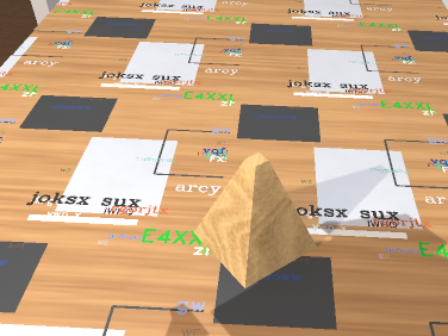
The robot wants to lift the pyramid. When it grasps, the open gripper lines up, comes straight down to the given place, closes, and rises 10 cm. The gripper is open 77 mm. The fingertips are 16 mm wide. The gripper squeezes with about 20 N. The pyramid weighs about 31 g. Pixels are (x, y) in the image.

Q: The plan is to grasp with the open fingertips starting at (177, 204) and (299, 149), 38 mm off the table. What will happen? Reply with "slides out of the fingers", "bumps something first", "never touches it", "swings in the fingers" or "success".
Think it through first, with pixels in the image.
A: Way in: clear.
The fingers overlap it by 17 mm from their tips.
Width at the pads: 19 mm
Once gripped, the pads press on it about 20° from head-on.
Weight: about 31 g
Center of mass: (255, 218), 7 mm horizontally from the middle of where it's gripped
The pads can hold that.
Answer: success
